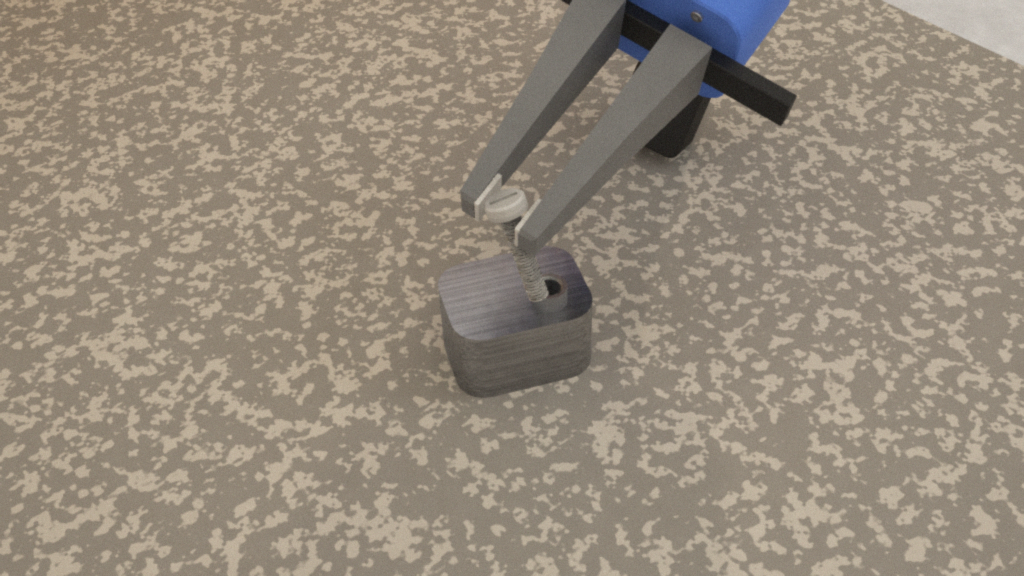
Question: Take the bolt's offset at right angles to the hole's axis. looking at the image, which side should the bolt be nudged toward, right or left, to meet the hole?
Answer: right

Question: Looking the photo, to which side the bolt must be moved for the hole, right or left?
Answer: Right

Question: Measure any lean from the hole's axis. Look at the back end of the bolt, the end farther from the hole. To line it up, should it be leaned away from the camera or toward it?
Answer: Toward it

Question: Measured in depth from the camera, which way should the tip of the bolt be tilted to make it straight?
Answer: Away from the camera

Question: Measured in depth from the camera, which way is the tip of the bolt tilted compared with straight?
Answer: Toward the camera

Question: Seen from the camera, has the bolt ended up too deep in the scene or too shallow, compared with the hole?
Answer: Too shallow

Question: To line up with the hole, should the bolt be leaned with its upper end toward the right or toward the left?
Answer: Its upper end should be leaned toward the right.
